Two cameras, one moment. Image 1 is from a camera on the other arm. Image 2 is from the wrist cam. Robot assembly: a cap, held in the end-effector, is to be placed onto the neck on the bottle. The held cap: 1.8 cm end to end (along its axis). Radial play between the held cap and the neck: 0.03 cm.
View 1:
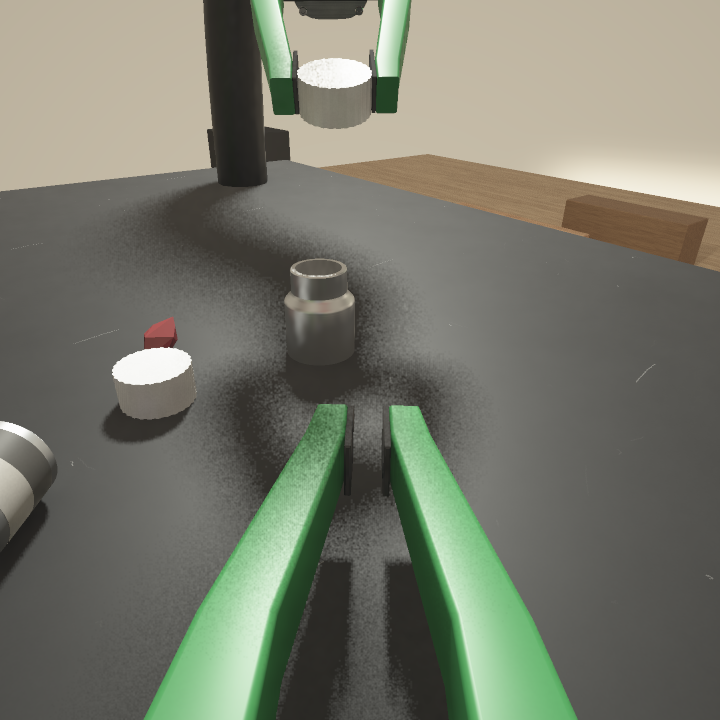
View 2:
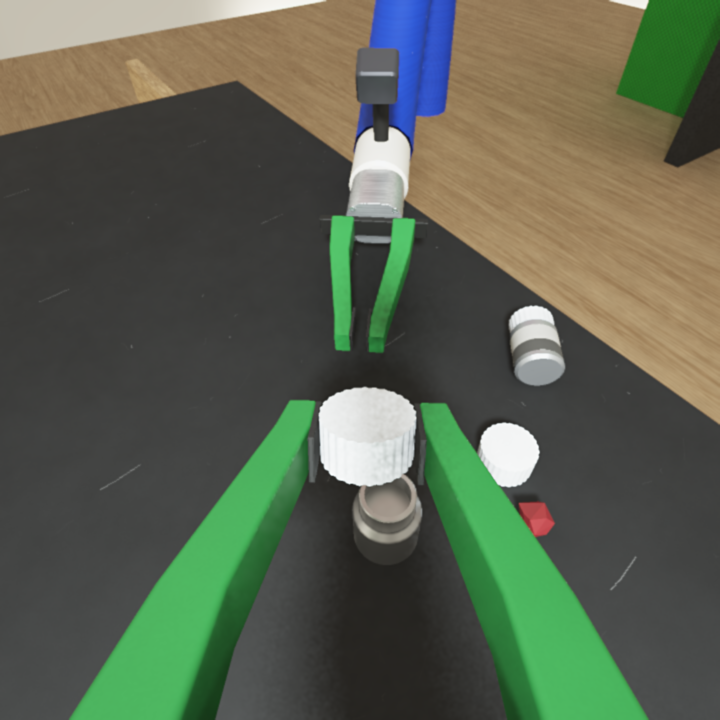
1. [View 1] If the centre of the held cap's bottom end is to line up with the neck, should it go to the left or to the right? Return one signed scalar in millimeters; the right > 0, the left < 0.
-9.8

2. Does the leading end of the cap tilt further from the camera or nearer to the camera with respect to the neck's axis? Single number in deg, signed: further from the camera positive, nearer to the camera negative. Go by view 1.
+20

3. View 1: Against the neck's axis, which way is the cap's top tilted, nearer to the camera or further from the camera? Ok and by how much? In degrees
nearer, 20 degrees

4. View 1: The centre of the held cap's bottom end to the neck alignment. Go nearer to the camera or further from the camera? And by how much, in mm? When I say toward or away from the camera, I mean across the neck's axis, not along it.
nearer, 18.7 mm
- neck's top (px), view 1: [318, 267]
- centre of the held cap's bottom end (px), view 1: [335, 112]
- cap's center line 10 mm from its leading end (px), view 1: [334, 90]
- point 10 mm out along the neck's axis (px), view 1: [317, 248]
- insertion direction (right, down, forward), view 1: [-0.01, 0.88, 0.48]
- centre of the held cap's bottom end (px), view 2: [366, 453]
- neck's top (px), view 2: [387, 494]
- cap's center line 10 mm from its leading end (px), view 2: [367, 431]
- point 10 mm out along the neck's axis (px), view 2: [388, 484]
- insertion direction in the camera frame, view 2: [0.02, 0.67, 0.74]
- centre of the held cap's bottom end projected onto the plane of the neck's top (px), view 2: [367, 531]
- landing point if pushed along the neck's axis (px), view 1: [337, 255]
